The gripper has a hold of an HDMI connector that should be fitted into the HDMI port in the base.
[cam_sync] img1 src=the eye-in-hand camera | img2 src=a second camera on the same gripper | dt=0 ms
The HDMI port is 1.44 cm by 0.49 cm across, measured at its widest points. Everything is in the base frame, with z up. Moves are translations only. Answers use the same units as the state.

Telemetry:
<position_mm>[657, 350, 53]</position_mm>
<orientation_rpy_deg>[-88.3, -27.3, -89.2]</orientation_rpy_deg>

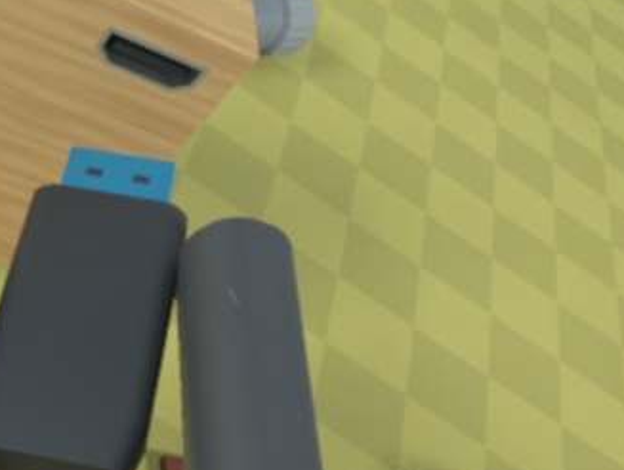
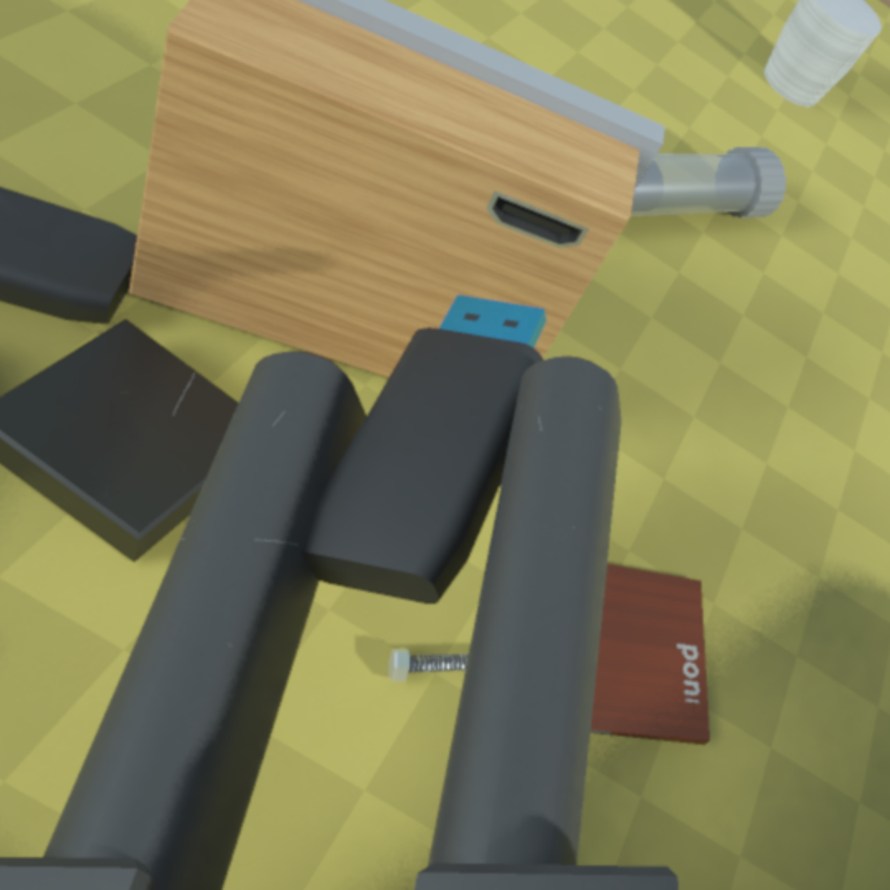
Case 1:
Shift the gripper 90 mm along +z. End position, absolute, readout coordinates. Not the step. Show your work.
Now at [657, 350, 53]
Move by [0, 0, 90]
x: 657 + 0 = 657
y: 350 + 0 = 350
z: 53 + 90 = 143
Answer: [657, 350, 143]
